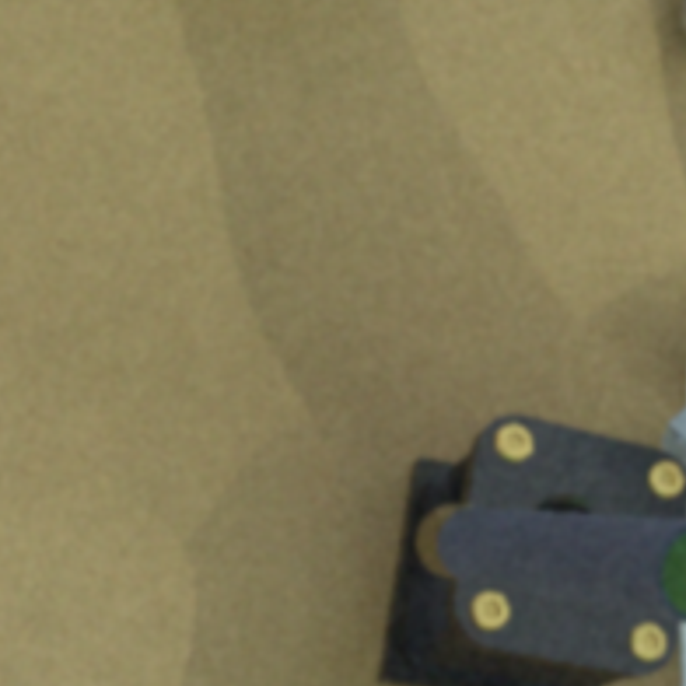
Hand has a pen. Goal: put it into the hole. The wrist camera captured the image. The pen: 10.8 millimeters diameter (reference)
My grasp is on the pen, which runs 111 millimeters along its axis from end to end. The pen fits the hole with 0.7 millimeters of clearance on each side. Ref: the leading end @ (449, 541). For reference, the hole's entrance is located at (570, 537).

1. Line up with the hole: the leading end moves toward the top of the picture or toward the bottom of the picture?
up

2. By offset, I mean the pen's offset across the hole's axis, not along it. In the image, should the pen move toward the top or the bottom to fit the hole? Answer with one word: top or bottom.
top

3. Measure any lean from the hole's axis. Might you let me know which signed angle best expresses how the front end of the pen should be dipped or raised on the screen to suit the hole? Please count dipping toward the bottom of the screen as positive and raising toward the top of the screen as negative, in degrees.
+15°

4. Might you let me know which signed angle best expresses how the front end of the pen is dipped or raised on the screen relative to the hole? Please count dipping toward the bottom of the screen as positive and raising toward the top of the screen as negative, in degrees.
-15°

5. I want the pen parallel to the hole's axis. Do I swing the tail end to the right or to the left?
left

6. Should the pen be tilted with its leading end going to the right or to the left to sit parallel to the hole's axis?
right
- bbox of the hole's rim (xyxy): [534, 500, 606, 574]
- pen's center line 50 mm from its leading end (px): (575, 557)
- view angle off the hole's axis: 24°
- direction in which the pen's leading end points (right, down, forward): [-0.46, -0.03, 0.89]
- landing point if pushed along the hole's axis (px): (436, 551)
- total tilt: 15°
